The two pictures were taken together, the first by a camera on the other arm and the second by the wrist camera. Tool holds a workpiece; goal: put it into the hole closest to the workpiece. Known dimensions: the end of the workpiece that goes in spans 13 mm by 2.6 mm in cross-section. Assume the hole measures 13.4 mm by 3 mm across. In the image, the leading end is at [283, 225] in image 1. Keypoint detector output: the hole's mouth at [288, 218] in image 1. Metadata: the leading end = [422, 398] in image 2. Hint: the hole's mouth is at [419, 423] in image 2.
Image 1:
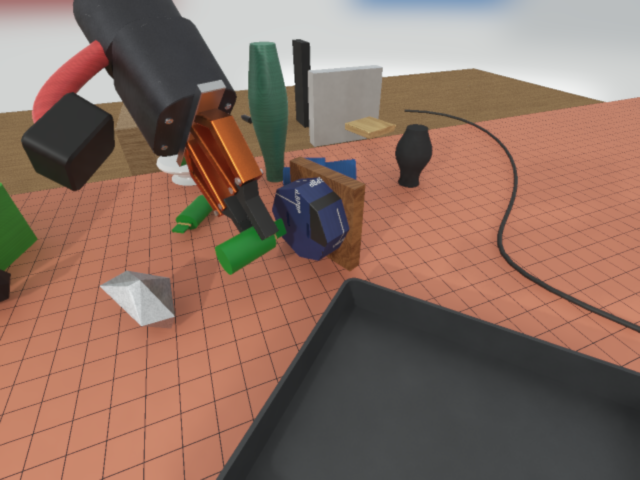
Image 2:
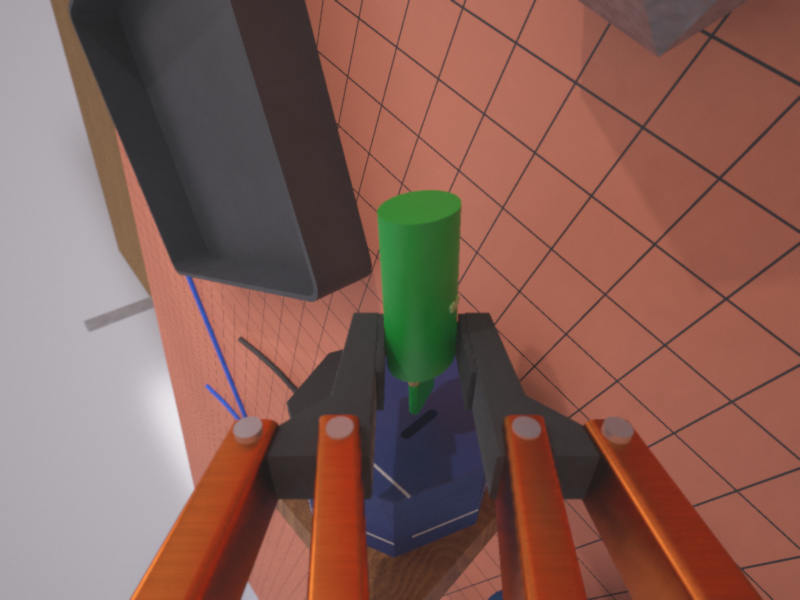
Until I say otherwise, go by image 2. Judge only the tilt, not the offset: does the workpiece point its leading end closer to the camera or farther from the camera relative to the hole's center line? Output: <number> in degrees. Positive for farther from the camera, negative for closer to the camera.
-2.0
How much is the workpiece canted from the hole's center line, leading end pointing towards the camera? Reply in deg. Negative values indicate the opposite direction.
+2.0
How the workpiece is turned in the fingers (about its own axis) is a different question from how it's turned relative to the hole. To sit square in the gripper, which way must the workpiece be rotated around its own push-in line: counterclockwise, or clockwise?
It must be rotated counterclockwise, by 25.3 degrees.
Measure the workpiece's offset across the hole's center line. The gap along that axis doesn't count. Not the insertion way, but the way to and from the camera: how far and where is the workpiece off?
3.0 mm too far from the camera
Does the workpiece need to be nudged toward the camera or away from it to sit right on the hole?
Toward it
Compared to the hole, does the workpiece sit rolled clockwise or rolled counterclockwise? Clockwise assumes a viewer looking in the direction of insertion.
counterclockwise
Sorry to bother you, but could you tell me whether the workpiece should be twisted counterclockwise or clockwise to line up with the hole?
Clockwise
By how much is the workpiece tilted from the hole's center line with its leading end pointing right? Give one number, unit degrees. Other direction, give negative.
+1.9
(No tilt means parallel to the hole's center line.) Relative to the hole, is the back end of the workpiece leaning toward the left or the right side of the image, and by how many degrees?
Toward the left side, 1.9 degrees
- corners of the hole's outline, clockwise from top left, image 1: [286, 210], [288, 212], [289, 226], [287, 225]
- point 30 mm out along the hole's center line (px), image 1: [255, 235]
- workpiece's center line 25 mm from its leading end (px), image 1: [257, 241]
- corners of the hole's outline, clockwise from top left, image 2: [398, 434], [431, 407], [439, 413], [406, 440]
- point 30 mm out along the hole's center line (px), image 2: [422, 334]
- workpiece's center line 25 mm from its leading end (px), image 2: [421, 320]
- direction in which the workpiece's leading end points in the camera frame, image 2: [0.04, 0.86, 0.51]
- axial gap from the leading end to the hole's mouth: 6.3 mm
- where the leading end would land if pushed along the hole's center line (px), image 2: [421, 415]
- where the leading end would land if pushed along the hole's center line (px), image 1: [289, 222]
